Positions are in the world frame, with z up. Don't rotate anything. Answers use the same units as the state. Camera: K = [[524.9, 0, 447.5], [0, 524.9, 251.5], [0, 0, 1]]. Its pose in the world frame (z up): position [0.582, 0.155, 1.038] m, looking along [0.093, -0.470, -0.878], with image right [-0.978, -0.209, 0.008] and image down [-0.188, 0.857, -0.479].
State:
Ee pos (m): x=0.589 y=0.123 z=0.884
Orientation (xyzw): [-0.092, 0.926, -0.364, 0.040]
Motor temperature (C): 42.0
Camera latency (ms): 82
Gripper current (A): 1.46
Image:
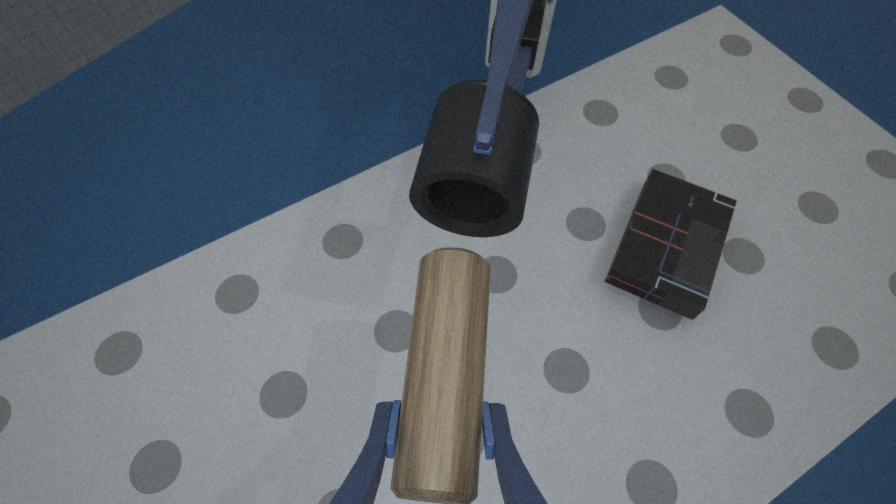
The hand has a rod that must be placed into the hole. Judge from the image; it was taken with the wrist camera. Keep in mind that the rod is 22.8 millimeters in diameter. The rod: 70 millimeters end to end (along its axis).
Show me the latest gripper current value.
1.46 A
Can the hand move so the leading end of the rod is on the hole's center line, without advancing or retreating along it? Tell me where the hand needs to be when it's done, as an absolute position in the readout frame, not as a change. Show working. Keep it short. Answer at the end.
Now at x=0.589 y=0.123 z=0.884
Move by x=-0.001 y=0.000 z=0.016
x: 0.589 - 0.001 = 0.588
y: 0.123 + 0.000 = 0.123
z: 0.884 + 0.016 = 0.900
=> x=0.588 y=0.123 z=0.900
